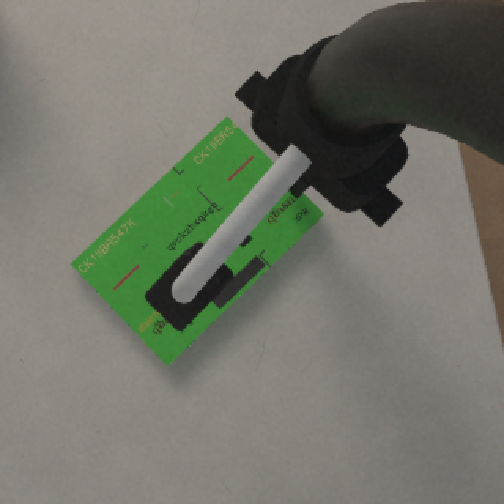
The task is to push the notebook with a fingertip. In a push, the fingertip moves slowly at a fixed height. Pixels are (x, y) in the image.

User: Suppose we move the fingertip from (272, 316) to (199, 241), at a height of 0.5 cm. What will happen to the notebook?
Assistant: It slides along with almost no turn.
